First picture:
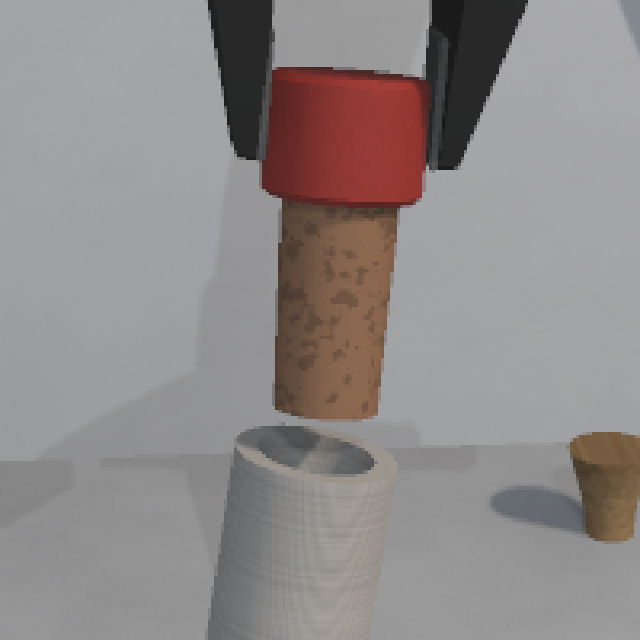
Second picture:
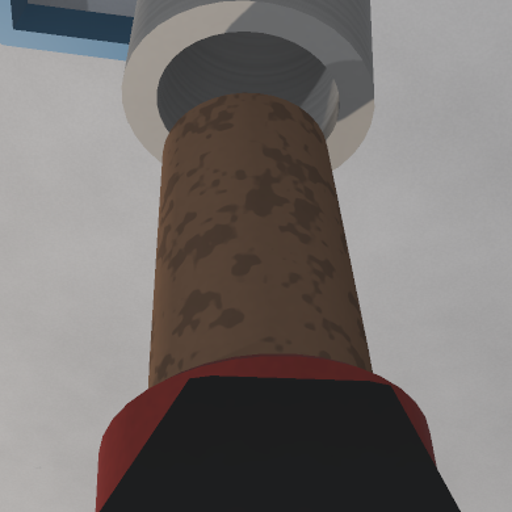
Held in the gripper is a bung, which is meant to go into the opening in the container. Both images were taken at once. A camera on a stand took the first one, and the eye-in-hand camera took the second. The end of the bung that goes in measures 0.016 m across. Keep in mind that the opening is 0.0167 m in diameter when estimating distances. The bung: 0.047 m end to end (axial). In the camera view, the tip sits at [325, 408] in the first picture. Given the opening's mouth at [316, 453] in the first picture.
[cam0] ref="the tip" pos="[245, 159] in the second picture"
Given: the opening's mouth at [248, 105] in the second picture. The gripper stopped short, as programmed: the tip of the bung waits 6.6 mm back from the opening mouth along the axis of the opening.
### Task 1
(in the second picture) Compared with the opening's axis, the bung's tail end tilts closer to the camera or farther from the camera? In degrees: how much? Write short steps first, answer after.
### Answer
If it were straight, the bung would be seen about 45° from end-on
It's seen about 41° from end-on
Its tail end leans 45 - 41 = 4° closer to the camera, so its tip points farther from the camera
Answer: 4 degrees closer
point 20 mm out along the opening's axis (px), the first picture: [337, 316]
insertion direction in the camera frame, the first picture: [-0.14, 0.97, 0.20]
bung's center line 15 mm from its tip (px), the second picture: [254, 286]
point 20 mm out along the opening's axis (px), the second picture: [236, 276]
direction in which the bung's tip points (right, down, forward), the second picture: [-0.08, -0.74, 0.67]
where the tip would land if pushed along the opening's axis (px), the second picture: [248, 107]
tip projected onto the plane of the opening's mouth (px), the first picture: [318, 453]
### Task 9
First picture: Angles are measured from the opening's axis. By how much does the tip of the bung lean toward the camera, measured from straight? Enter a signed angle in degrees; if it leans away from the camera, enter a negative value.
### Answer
5°
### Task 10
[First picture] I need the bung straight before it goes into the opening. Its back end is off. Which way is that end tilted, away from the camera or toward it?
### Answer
Away from the camera.
